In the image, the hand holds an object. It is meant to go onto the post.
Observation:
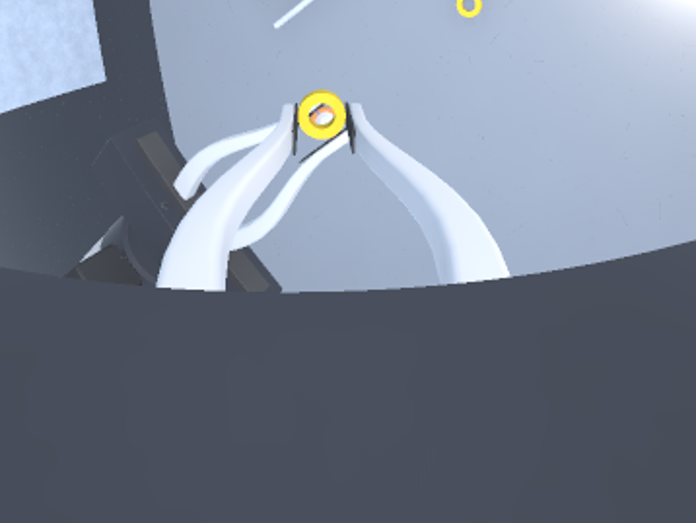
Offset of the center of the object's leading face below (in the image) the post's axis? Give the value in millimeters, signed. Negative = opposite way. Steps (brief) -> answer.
Leading end at [321, 112], post at [325, 122]
Gap along the axis ≈ 3.9 mm
Pushed straight on, it lands at [321, 112]
Its miss has a component of 10.0 px toward the top of the picture
Scale that way ≈ 2.64 px/mm
Offset = 10.0 / 2.64 = 3.8 mm
Final answer: -3.8
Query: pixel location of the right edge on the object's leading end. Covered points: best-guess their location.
[344, 111]
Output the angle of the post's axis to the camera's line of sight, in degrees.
1°
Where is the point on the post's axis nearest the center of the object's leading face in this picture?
[325, 122]
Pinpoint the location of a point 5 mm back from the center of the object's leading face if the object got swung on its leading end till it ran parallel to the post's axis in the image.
[321, 111]
